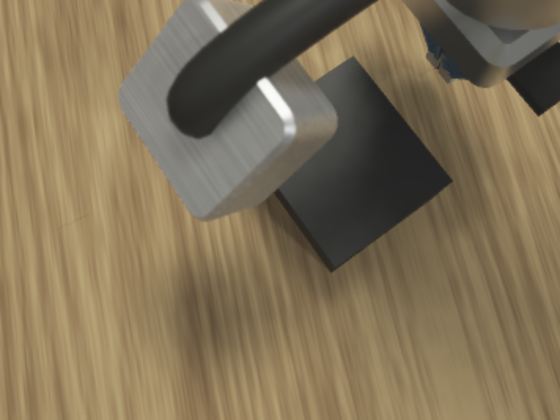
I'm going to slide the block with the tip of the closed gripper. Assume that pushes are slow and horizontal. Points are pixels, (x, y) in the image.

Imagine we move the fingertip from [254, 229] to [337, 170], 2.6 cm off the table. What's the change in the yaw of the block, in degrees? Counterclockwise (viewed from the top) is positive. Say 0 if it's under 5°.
0
